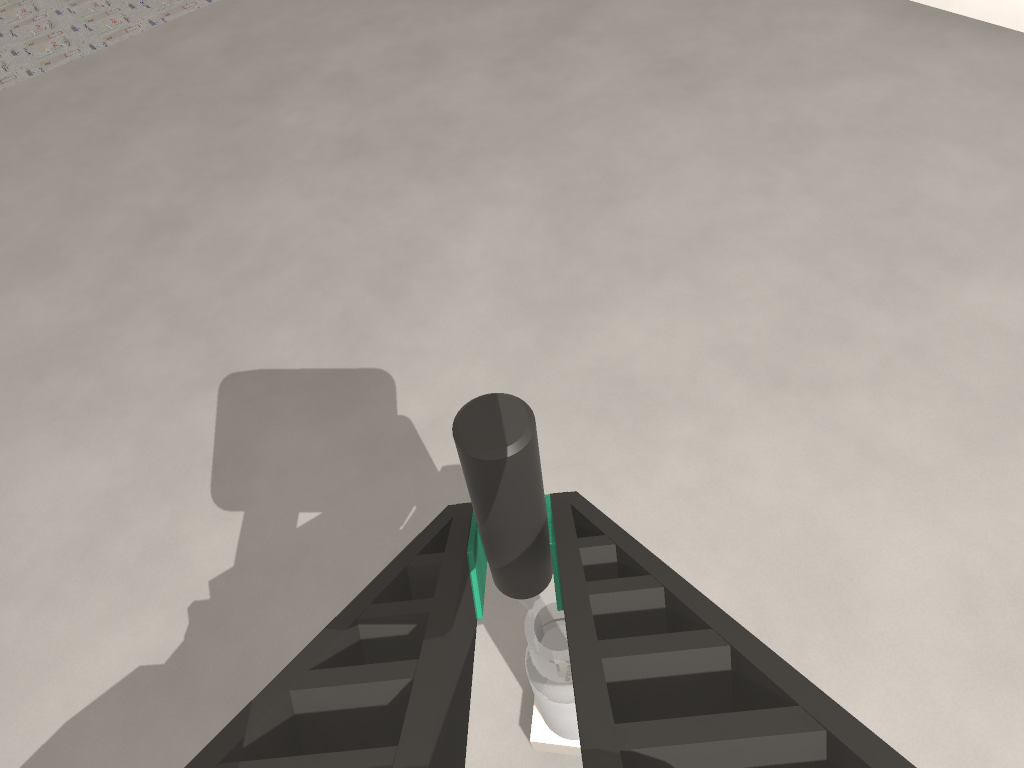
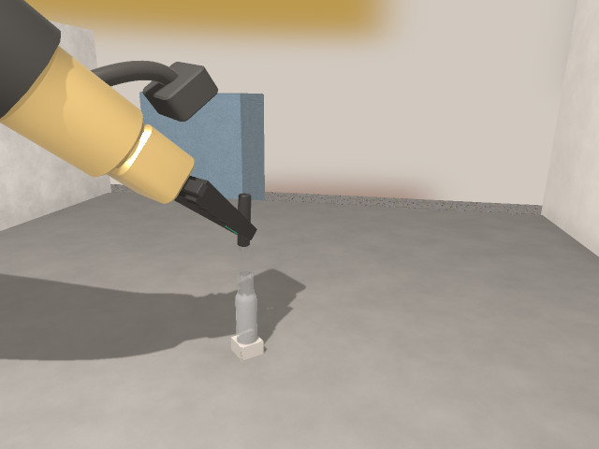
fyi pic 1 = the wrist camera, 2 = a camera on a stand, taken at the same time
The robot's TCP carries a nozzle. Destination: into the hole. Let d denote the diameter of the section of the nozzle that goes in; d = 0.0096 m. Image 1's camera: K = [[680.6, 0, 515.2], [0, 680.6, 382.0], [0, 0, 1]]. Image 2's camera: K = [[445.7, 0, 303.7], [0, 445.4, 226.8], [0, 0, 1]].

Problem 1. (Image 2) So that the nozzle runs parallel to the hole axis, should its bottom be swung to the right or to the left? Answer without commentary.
Right
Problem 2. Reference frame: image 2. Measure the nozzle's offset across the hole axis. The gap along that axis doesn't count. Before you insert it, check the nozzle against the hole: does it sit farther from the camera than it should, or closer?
Farther
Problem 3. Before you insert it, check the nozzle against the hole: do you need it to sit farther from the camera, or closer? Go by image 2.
Closer
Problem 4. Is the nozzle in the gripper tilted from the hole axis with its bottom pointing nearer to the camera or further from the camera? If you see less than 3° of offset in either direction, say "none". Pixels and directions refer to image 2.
none
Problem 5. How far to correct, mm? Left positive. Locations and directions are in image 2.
-2.0 mm
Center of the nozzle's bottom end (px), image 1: (529, 605)
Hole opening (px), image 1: (558, 625)
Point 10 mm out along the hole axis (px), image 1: (555, 611)
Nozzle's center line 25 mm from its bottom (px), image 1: (519, 554)
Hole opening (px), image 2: (245, 273)
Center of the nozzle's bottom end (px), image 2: (243, 261)
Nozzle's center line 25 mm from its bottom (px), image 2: (243, 237)
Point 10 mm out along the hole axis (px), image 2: (245, 263)
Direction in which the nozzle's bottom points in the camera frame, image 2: [-0.06, 0.96, 0.27]
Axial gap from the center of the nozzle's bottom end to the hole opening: 10.4 mm
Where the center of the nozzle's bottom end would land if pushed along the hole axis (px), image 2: (243, 271)
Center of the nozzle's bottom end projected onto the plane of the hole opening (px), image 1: (533, 620)
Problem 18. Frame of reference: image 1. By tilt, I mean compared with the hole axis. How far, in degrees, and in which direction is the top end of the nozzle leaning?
1.6° to the right
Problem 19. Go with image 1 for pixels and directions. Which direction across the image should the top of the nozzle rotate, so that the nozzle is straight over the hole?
Left
